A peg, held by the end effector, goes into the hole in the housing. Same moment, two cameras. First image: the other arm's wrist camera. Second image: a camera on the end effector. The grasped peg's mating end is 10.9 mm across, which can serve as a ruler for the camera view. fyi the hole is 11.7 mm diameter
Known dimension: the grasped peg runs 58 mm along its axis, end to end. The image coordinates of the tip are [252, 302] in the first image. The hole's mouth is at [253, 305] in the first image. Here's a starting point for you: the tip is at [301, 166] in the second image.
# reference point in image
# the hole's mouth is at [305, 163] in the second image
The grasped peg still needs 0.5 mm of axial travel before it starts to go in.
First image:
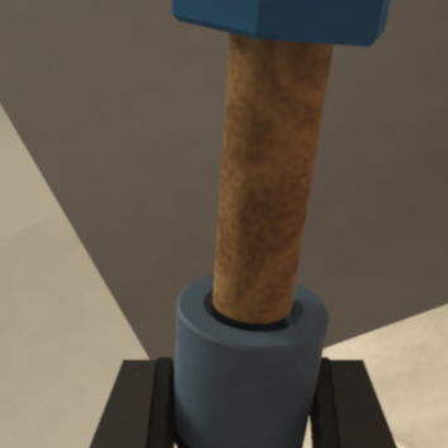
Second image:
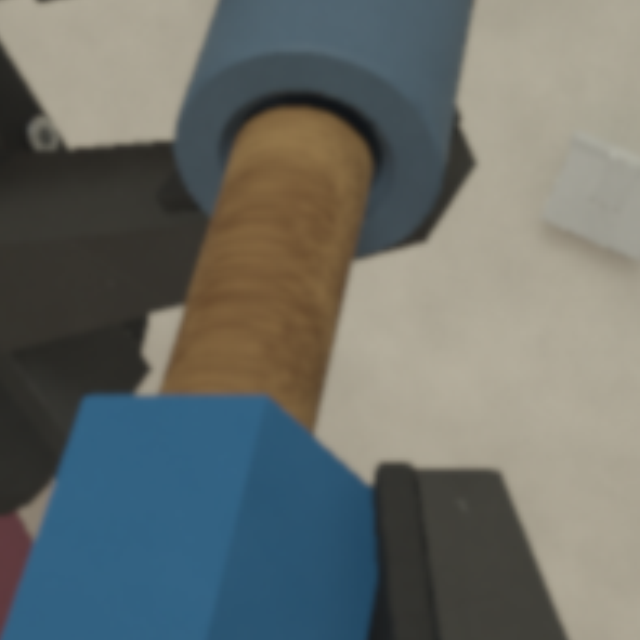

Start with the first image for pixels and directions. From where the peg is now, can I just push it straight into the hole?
Yes. It's lined up and straight, so guide it straight in.
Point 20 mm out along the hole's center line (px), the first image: [270, 155]
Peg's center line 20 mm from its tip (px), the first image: [269, 151]
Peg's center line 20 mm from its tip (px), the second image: [251, 355]
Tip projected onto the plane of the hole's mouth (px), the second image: [302, 162]
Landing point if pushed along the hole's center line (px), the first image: [252, 305]
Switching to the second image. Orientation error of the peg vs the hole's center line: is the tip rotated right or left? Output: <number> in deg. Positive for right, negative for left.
0
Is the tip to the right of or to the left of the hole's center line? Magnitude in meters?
0.000 m
